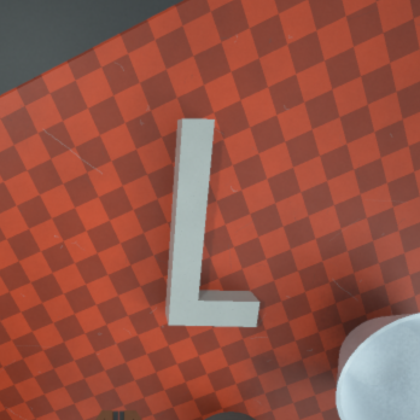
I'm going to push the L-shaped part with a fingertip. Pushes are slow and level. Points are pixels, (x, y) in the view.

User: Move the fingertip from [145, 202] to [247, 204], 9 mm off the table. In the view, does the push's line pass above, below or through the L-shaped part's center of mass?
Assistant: Above it

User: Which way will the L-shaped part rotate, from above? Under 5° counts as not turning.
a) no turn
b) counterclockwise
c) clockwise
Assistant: c
